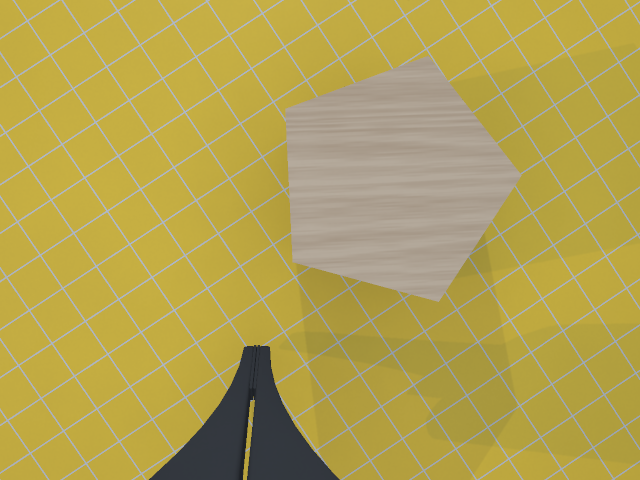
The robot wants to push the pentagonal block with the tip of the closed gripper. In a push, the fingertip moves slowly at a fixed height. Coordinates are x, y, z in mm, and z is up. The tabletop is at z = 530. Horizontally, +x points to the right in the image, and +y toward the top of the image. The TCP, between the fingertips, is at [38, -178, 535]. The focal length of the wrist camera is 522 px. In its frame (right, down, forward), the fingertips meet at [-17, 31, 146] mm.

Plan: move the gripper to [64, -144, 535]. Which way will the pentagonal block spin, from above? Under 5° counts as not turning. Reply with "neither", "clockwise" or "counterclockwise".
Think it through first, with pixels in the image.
The push goes from [257, 350] to [348, 231].
In the image, it goes mostly up.
The center of mass is at [383, 187]. Projected to the push's height, it's at [377, 190].
The push's line passes through the center of mass.
Pushing up, through the center of mass, slides it with almost no turn.
Answer: neither

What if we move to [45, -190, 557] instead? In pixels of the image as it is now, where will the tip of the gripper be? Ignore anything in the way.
[275, 421]

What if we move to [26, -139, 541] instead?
[207, 210]
